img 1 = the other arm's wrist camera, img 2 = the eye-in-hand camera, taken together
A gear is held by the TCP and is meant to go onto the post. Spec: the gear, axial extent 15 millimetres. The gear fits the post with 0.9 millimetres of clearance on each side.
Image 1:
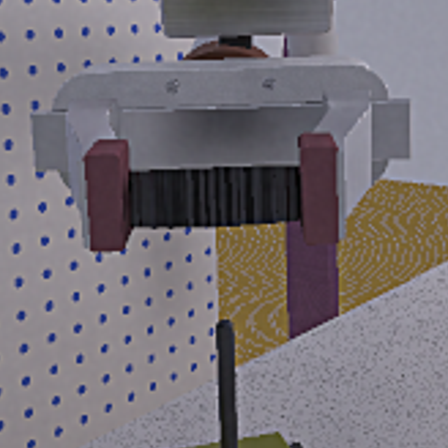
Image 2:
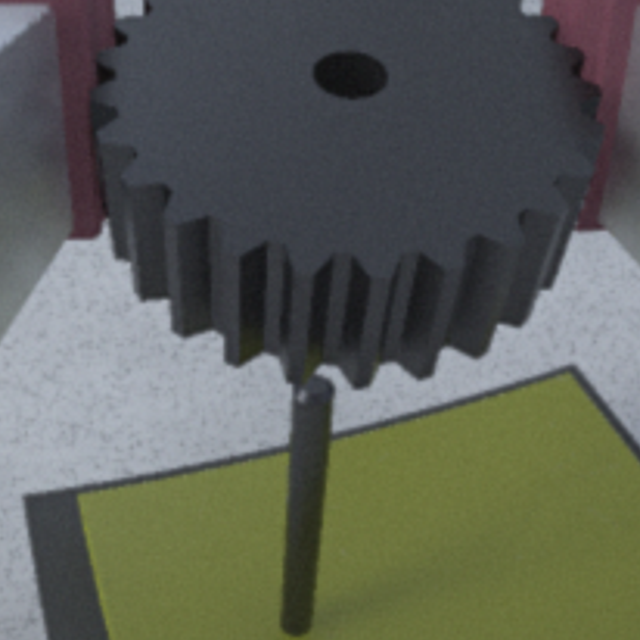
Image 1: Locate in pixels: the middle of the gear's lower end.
[216, 222]
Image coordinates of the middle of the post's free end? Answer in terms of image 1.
[224, 321]
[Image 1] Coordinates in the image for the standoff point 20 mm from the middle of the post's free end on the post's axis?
[222, 253]
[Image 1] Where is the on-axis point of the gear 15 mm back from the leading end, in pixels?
[214, 169]
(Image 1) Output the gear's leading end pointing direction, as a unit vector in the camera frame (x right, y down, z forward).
[0.04, 1.00, -0.02]
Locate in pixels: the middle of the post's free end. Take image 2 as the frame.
[313, 383]
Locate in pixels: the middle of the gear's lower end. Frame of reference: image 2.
[338, 191]
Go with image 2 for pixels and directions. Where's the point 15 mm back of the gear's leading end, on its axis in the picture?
[350, 76]
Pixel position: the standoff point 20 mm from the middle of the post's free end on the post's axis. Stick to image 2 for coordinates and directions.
[321, 254]
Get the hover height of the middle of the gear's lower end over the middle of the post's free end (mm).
28.6 mm
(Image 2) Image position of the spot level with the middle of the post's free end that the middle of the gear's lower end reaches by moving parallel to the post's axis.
[325, 386]
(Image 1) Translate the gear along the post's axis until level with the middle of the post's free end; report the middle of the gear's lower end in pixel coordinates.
[220, 321]
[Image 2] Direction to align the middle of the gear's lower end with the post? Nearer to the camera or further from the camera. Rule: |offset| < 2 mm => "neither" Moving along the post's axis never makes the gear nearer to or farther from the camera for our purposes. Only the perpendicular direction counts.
neither
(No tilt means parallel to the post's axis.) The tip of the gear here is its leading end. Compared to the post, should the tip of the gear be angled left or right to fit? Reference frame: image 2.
Right.
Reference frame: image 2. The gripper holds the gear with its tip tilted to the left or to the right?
The tip is tilted to the left.
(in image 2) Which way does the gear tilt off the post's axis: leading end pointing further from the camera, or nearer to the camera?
Further
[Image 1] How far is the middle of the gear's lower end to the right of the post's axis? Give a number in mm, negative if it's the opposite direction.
-1.3
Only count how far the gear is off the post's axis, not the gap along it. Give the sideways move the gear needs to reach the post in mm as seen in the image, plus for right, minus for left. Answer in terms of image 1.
+1.3 mm
